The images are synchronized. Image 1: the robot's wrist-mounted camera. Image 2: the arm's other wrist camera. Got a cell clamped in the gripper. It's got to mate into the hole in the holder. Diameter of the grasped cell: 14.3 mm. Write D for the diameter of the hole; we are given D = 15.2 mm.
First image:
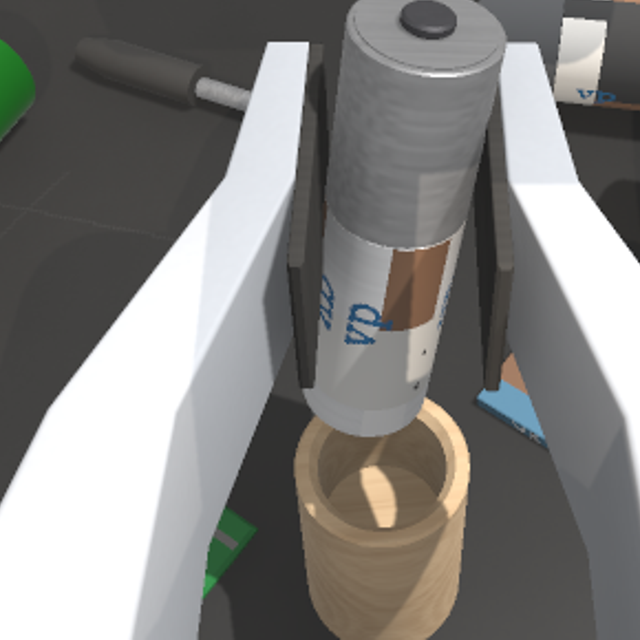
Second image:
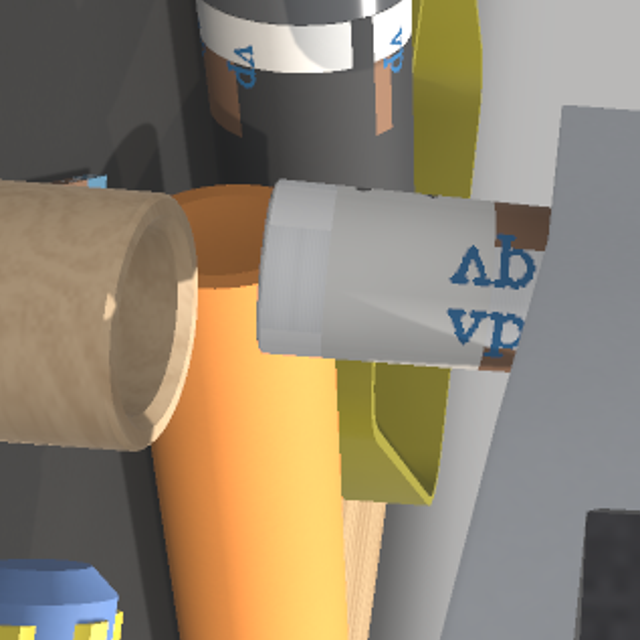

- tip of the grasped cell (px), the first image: x=363, y=386
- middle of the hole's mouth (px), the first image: x=382, y=461
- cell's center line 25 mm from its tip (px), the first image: x=391, y=230
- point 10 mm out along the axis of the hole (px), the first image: x=381, y=415
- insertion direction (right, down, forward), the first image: [0.01, 0.72, 0.70]
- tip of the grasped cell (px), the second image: x=267, y=265
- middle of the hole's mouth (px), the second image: x=157, y=321
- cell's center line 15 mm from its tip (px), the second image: x=450, y=282
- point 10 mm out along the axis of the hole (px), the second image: x=283, y=331
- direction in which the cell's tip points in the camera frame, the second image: [-0.98, -0.10, -0.20]
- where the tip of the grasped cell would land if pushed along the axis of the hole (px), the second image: x=172, y=258
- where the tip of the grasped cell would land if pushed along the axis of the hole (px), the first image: x=364, y=422
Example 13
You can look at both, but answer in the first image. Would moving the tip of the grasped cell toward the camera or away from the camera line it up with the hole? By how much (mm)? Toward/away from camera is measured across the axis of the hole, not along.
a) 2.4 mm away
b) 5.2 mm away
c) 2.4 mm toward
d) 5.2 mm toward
d
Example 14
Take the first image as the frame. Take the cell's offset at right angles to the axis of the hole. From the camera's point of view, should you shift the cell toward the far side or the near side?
The near side
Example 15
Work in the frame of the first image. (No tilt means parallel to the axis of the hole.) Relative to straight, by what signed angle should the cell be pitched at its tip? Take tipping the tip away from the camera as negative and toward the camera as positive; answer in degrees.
-6°
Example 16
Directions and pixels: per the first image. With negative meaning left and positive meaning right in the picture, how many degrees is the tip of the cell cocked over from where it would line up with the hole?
-7°
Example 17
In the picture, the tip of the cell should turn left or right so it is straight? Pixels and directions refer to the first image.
right
